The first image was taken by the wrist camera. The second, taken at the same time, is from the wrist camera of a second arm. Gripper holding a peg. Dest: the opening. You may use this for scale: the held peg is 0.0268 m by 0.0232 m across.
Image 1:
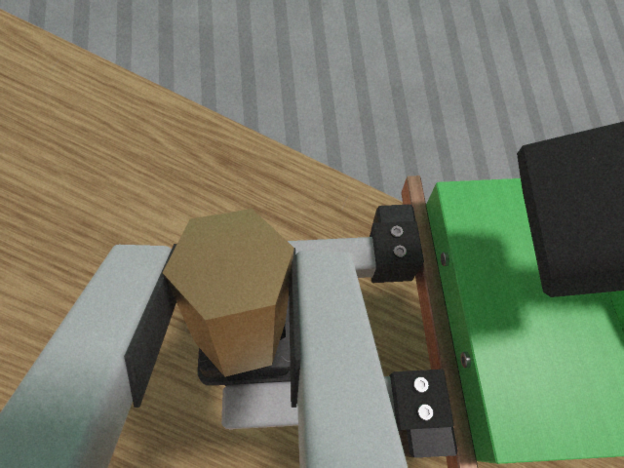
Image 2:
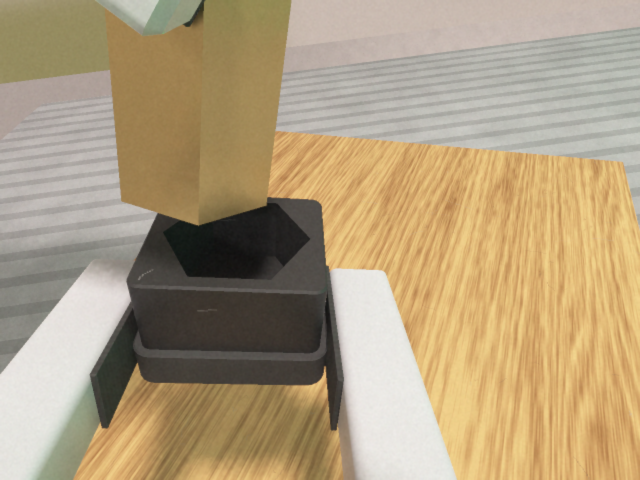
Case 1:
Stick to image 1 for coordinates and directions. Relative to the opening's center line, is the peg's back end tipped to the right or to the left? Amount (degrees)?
Left, 4 degrees

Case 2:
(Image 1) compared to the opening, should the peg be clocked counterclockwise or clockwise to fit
counterclockwise

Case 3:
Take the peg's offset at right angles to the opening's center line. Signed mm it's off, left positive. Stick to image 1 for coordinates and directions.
1.7 mm

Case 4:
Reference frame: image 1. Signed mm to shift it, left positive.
-1.7 mm

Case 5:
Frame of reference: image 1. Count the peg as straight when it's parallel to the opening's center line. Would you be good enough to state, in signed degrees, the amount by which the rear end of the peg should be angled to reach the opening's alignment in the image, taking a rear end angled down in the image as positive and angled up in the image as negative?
+5°

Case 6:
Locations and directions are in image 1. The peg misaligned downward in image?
Yes
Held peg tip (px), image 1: [241, 331]
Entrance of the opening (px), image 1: [248, 316]
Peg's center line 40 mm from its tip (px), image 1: [232, 271]
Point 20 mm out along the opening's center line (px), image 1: [249, 296]
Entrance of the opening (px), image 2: [237, 235]
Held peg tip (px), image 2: [196, 184]
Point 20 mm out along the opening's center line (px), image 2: [234, 136]
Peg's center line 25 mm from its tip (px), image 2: [199, 33]
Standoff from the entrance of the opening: 9.3 mm
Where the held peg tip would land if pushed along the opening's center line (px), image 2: [200, 227]
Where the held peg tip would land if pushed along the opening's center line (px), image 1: [240, 338]

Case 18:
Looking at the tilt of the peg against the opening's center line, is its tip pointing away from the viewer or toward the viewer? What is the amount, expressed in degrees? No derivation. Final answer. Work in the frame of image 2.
Toward, 2 degrees

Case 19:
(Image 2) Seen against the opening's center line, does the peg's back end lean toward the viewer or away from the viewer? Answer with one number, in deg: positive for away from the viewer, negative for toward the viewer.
2

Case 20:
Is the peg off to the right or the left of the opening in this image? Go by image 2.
The left

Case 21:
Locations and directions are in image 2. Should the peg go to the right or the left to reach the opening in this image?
The right

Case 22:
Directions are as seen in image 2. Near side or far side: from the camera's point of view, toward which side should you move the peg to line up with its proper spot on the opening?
Near side

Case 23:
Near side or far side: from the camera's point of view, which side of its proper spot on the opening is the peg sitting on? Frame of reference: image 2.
Far side
